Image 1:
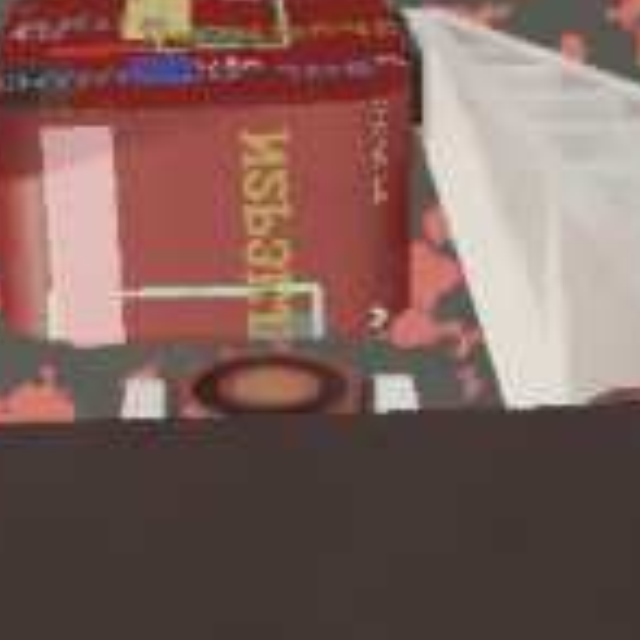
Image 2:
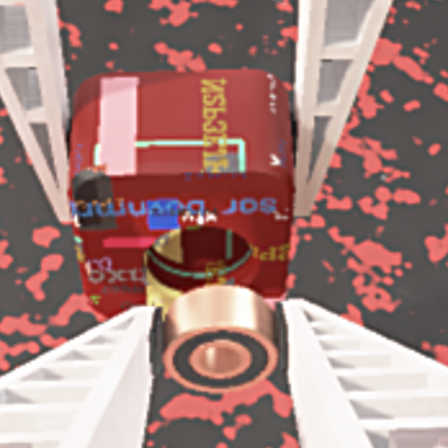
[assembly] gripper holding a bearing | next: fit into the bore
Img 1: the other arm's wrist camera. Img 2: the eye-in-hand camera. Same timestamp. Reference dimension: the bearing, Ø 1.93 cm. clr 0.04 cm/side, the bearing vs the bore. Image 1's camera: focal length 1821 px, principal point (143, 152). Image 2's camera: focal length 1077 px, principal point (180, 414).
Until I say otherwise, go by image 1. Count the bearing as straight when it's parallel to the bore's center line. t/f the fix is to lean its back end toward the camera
false
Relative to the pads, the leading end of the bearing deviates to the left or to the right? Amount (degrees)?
Can't tell exactly from this view: somewhere between 10.0° left and 25.0° right. A closer look or another angle would help.
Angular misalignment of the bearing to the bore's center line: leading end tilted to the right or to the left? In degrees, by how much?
0.1° left
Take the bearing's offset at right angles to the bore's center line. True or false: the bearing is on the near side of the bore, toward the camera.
True
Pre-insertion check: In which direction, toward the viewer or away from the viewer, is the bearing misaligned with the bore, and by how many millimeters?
Toward the viewer, 3 mm
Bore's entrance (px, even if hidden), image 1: (233, 239)
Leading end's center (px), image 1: (269, 386)
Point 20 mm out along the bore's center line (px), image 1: (239, 410)
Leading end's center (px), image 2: (219, 322)
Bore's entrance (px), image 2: (200, 265)
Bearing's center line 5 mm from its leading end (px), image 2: (220, 345)
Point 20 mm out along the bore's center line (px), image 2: (201, 354)
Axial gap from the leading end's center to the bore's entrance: 16 mm
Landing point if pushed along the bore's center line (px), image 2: (217, 253)
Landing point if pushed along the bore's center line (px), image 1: (265, 250)
